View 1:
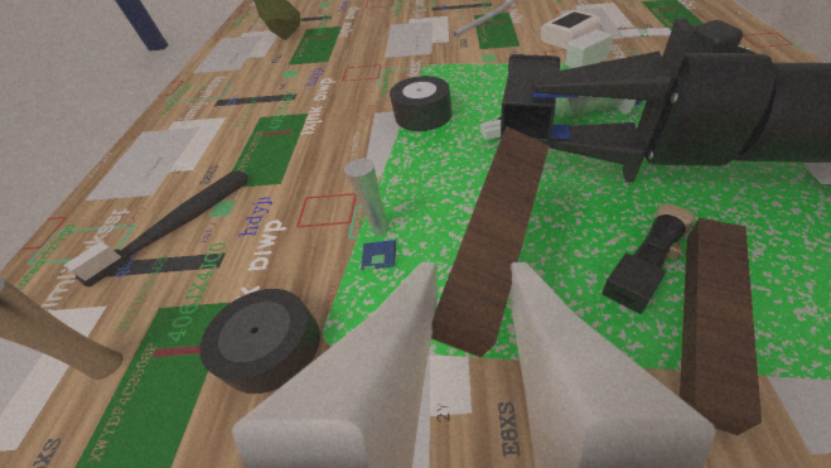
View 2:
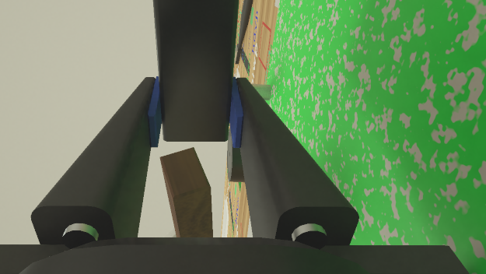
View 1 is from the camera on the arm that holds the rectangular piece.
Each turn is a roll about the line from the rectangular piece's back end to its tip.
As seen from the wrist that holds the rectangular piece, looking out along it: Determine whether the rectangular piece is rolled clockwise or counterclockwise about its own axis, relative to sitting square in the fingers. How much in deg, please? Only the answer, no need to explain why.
16 deg clockwise
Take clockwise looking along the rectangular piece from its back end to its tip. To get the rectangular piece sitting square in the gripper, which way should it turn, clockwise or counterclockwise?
Counterclockwise
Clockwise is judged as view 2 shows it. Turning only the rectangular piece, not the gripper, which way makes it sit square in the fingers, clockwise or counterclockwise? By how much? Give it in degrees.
16 deg clockwise
